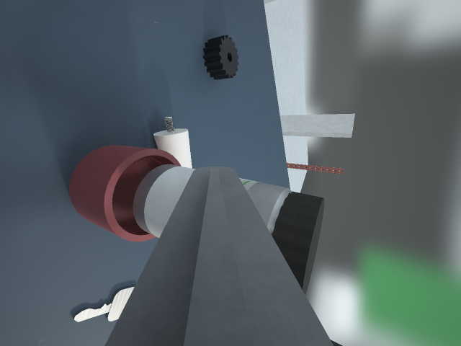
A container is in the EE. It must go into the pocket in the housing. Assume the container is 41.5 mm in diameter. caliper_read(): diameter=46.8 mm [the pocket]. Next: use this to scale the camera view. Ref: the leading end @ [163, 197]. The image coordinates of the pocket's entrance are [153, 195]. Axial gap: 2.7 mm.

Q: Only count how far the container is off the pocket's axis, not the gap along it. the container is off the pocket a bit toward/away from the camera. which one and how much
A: away, 5 mm

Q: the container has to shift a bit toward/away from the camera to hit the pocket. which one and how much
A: toward, 5 mm

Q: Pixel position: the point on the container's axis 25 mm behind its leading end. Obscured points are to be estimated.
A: [194, 208]

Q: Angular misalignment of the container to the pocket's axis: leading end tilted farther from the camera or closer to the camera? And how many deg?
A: 1 degree closer

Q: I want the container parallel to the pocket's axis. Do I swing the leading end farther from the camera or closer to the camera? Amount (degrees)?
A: 1 degree farther

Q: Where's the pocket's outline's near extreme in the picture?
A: [115, 184]

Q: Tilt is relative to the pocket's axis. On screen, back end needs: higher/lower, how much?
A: Higher, 2°

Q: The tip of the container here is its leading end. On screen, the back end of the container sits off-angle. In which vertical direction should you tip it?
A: Up

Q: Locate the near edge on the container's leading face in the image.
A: [137, 190]

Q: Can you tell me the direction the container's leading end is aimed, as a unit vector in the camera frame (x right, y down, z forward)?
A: [-0.85, -0.16, 0.50]

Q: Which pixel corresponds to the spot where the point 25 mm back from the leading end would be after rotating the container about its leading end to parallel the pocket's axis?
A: [194, 206]

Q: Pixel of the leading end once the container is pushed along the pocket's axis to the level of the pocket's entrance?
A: [160, 196]

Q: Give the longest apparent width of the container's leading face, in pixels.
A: 64

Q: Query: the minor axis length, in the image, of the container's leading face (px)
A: 47

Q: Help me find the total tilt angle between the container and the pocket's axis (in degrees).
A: 2
